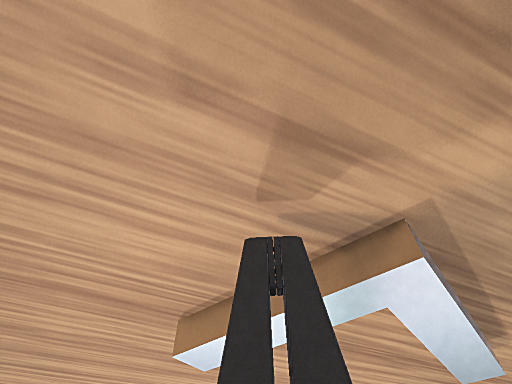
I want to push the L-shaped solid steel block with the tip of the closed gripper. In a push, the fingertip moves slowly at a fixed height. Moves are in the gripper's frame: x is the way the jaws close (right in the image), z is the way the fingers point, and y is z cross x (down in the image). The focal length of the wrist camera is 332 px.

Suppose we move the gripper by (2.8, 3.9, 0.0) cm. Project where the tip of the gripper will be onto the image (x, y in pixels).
(346, 304)

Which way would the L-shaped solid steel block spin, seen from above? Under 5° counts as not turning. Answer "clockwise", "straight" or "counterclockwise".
straight
